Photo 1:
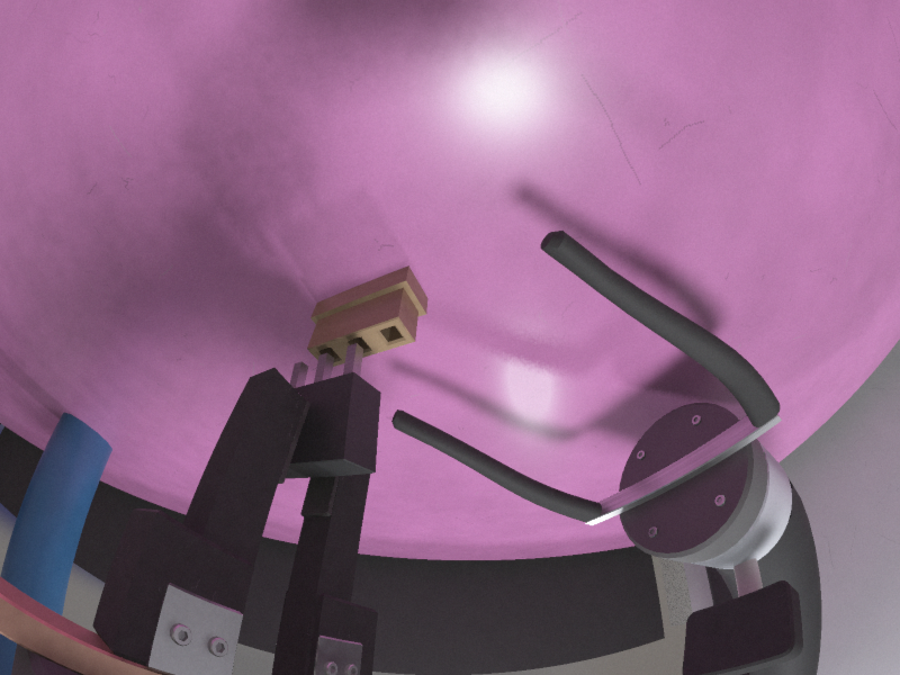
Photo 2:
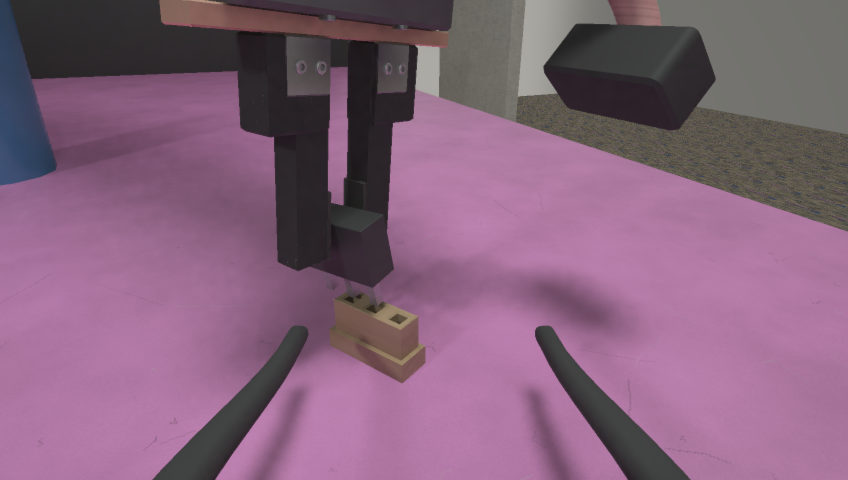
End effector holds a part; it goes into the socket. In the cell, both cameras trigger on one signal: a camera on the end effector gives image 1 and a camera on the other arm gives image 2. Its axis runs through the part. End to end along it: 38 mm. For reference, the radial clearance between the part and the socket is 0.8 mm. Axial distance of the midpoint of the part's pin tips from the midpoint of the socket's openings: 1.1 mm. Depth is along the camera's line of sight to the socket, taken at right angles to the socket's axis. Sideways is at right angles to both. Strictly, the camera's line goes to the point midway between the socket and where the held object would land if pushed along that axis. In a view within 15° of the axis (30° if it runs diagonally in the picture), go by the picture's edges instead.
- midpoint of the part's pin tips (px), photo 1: (326, 356)
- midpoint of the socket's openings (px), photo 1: (358, 346)
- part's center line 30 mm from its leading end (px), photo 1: (312, 445)
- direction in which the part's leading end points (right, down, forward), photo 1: [-0.02, -0.81, 0.59]
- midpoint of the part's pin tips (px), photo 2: (354, 294)
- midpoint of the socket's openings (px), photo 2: (374, 306)
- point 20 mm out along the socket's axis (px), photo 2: (372, 261)
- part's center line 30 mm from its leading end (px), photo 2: (338, 231)
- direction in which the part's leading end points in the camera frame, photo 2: [0.13, 0.86, 0.50]
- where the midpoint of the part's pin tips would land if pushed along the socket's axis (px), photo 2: (354, 296)
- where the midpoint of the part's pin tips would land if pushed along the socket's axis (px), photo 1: (327, 354)
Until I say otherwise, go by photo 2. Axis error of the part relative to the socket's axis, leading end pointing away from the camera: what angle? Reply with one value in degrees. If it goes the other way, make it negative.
+5
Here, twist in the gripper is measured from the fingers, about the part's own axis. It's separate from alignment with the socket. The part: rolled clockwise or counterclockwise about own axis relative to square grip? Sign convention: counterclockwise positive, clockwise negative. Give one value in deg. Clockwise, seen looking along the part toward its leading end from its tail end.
0
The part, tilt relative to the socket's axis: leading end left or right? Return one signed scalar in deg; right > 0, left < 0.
+8
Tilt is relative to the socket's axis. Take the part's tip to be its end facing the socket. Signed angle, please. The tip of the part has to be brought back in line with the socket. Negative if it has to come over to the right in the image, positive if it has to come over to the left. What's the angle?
8°
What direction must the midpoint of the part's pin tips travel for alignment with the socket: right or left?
right
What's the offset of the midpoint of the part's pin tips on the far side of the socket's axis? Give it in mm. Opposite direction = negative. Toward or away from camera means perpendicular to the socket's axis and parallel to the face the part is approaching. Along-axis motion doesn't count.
+8.8
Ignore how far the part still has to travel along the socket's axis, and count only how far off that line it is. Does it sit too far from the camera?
Yes.
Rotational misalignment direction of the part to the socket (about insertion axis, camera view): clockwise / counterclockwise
counterclockwise
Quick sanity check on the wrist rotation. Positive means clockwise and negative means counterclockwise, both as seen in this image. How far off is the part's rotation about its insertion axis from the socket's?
-2°
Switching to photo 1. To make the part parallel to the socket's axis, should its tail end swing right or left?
left
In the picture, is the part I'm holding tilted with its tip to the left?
Yes
